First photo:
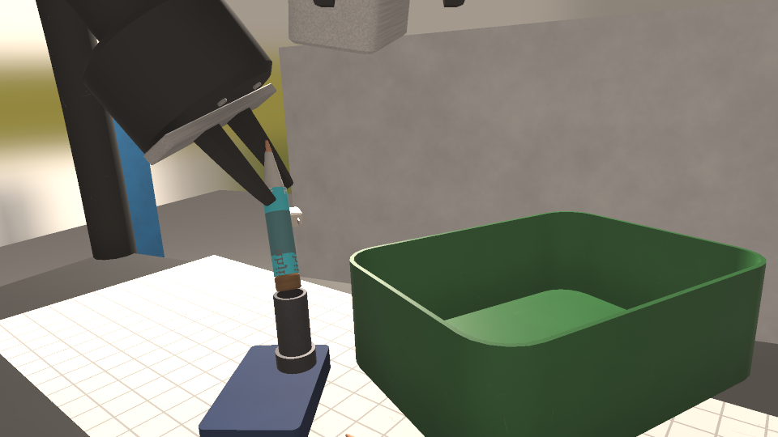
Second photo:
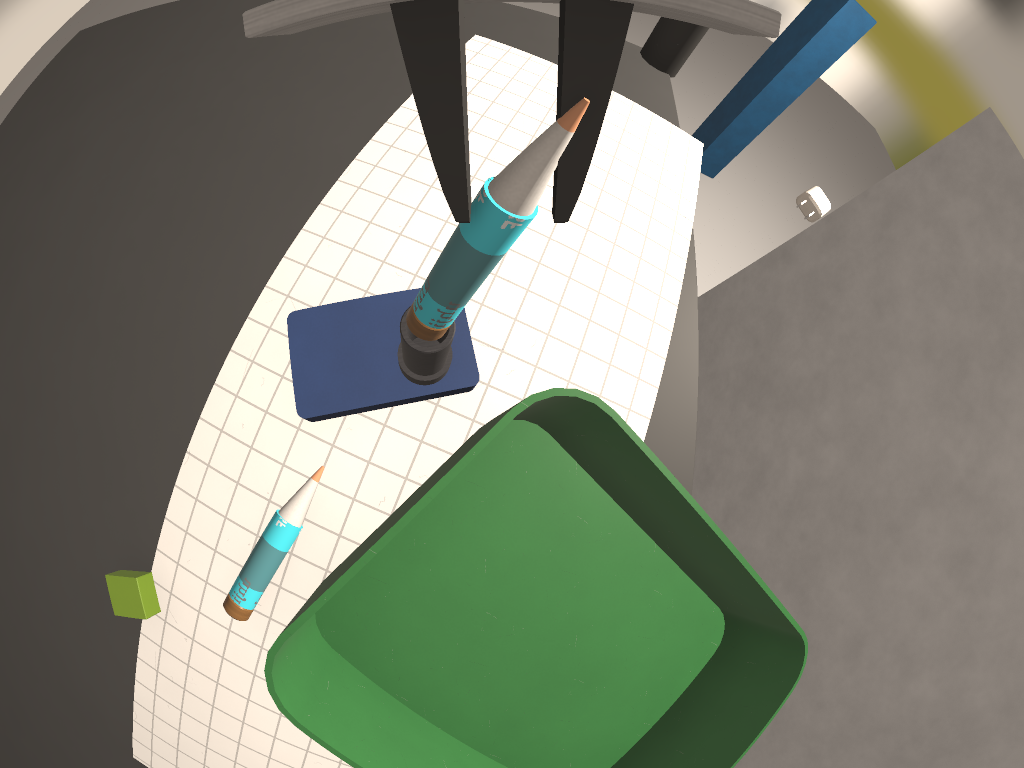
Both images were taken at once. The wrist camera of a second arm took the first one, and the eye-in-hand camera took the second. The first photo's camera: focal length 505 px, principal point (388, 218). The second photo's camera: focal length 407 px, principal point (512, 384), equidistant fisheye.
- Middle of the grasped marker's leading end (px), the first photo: (289, 290)
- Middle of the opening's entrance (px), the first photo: (290, 293)
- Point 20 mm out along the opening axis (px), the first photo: (286, 258)
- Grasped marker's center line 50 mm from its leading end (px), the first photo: (275, 201)
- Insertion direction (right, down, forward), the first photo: [0.04, 0.97, 0.24]
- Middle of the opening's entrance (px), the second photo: (427, 326)
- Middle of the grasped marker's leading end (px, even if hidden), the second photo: (425, 323)
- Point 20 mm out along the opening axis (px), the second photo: (430, 302)
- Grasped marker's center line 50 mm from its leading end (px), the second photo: (498, 216)
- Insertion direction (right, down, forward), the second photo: [-0.23, 0.20, 0.95]
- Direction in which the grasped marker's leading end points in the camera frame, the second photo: [-0.49, 0.39, 0.78]
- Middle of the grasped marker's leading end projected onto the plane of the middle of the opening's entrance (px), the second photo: (425, 325)
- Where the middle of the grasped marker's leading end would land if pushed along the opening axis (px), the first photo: (289, 293)

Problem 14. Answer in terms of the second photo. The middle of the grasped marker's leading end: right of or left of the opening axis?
Left

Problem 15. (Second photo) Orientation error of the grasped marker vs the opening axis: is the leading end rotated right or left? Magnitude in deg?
Left, 16 degrees

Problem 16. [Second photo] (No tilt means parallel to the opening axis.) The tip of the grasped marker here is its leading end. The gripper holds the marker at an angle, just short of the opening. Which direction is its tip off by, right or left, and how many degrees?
Left, 16 degrees

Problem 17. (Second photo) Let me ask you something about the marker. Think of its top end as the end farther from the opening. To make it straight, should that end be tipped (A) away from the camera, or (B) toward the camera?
B
